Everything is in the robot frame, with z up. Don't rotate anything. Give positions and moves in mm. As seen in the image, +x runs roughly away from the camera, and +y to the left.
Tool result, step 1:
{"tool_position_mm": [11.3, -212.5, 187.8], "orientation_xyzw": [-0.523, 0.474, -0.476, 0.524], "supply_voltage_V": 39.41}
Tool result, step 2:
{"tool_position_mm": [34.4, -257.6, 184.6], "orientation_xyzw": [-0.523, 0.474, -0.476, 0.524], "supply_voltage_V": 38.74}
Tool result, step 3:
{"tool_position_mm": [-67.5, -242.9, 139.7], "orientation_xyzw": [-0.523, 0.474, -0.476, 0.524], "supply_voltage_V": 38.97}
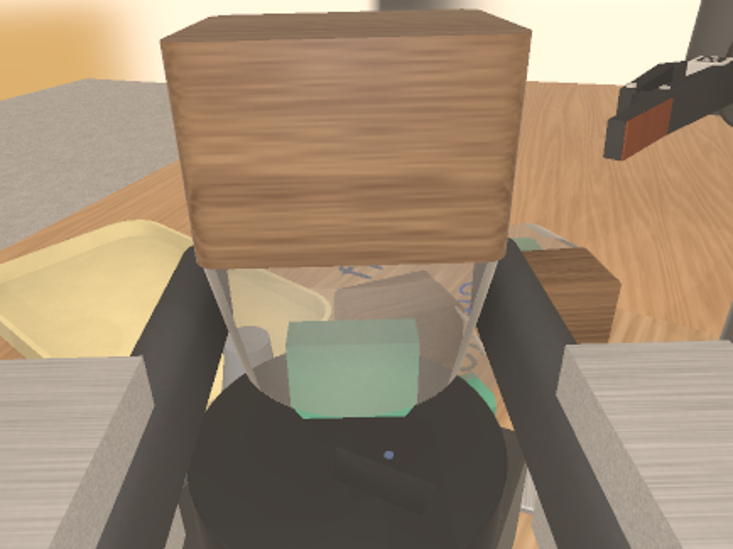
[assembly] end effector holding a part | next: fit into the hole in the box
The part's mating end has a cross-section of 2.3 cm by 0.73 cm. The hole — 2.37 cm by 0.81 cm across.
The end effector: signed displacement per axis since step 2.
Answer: [-101.9, 14.7, -44.9]
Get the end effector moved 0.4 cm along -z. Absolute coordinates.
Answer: [-67.5, -242.9, 135.7]
